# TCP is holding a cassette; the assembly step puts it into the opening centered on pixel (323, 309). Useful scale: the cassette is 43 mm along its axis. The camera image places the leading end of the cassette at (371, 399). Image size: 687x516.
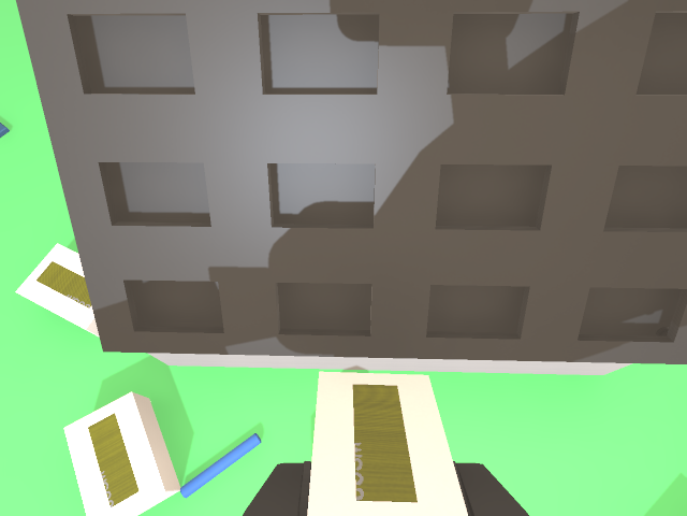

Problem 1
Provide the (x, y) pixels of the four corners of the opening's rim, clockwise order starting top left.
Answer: (275, 282), (372, 283), (370, 336), (278, 334)

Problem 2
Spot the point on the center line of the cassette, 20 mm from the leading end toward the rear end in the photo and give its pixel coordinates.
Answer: (376, 458)

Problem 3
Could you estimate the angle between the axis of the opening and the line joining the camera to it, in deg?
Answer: 30

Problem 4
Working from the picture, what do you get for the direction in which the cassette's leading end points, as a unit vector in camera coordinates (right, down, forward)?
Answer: [0.00, -0.39, 0.92]

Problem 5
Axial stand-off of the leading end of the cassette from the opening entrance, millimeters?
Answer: 27.1 mm

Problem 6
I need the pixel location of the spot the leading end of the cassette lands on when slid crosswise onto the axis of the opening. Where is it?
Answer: (315, 360)

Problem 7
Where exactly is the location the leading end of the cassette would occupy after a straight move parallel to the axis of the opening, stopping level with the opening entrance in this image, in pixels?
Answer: (369, 343)

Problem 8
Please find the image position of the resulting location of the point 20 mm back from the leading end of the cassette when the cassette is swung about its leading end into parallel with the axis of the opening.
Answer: (373, 457)

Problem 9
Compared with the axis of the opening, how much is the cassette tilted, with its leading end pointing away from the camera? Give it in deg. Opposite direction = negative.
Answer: 0

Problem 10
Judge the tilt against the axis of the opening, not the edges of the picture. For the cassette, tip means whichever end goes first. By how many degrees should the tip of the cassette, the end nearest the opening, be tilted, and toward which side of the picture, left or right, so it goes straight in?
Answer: 2° to the right

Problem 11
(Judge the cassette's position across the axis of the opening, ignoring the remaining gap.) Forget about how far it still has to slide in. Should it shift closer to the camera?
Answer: Yes

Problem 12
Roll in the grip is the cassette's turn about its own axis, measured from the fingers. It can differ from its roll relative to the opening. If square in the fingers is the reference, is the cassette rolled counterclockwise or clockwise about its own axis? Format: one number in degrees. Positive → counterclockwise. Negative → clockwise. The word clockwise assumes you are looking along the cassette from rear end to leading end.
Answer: -2

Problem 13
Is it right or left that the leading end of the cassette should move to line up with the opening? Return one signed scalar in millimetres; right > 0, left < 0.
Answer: -15.5

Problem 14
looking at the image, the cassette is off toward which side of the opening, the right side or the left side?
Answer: the right side

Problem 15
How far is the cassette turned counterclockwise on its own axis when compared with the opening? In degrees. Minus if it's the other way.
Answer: -2
